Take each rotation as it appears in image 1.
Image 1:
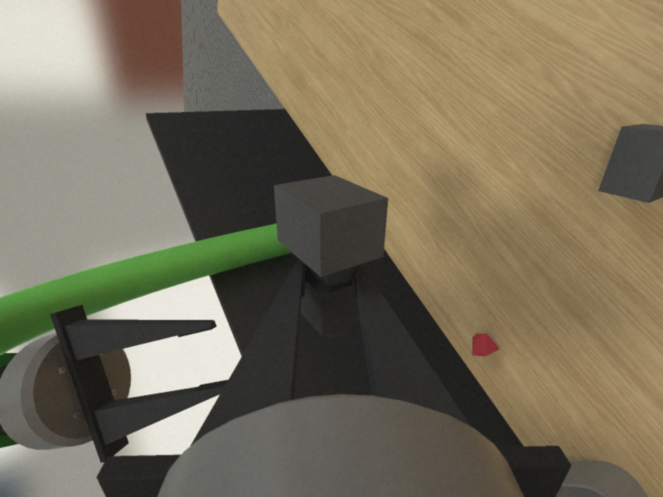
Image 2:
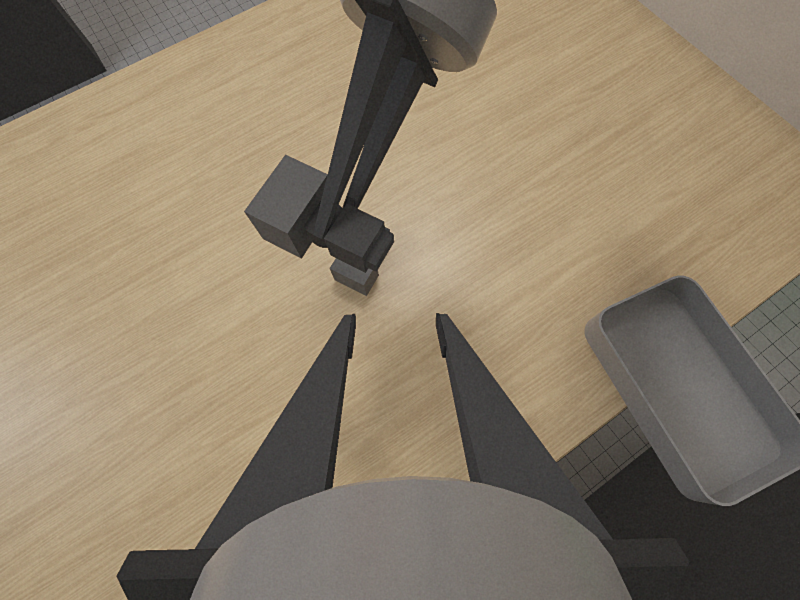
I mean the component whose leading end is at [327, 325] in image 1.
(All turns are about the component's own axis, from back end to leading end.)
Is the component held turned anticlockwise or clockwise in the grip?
anticlockwise
